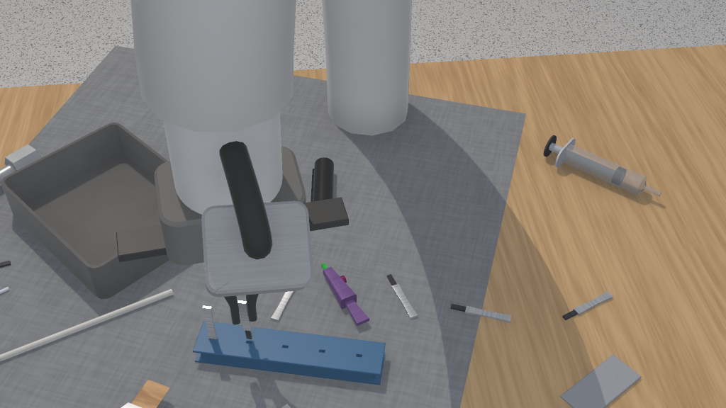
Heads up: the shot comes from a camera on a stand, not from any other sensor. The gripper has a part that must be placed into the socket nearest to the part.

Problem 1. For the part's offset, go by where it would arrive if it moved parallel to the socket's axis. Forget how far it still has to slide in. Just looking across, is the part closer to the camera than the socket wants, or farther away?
farther away

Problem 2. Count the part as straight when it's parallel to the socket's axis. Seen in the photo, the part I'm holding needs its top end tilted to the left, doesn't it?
No

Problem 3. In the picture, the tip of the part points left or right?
right

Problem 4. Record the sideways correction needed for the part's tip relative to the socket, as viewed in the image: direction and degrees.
Left, 2°

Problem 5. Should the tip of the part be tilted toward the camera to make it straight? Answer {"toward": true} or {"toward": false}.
{"toward": true}

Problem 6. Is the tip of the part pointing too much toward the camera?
No

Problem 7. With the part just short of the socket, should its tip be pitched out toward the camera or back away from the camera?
Out toward the camera
